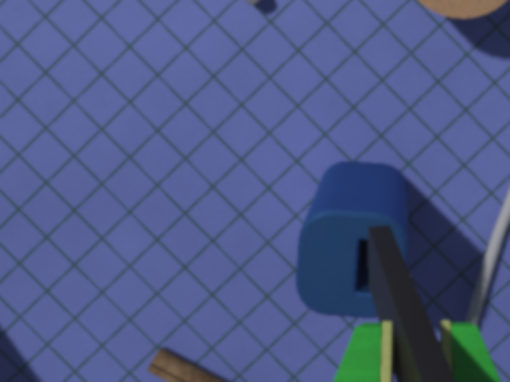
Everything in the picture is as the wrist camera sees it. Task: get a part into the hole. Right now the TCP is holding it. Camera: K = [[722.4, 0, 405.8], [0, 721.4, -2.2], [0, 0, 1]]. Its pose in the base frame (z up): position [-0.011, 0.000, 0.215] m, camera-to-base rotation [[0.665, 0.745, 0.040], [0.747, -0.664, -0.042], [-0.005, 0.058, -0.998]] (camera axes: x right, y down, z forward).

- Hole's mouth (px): [367, 267]
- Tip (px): [379, 256]
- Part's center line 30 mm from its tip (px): [407, 336]
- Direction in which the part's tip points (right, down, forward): [-0.19, -0.08, 0.98]
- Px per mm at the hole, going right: 4.1
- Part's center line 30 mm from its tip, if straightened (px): [371, 333]
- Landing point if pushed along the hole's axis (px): [384, 205]
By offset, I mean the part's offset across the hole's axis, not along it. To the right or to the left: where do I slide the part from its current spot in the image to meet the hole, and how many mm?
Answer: To the left, 2 mm
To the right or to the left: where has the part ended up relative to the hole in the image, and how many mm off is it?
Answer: To the right, 2 mm
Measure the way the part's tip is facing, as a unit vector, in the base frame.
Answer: [-0.15, -0.13, -0.98]
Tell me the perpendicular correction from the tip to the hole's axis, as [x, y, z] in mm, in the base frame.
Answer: [8.8, -13.5, 0.0]
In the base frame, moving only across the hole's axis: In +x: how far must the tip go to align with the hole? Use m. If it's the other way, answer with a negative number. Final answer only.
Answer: 0.009
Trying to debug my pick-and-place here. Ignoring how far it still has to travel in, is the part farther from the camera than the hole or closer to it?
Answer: Closer
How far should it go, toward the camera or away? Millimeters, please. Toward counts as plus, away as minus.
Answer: -16 mm
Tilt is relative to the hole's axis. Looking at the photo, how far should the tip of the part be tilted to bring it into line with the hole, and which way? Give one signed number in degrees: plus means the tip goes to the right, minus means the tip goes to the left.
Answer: 11°
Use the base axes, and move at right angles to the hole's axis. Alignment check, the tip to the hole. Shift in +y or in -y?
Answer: -y
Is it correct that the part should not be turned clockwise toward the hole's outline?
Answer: No
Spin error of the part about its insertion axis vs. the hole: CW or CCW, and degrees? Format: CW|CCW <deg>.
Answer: CCW 5
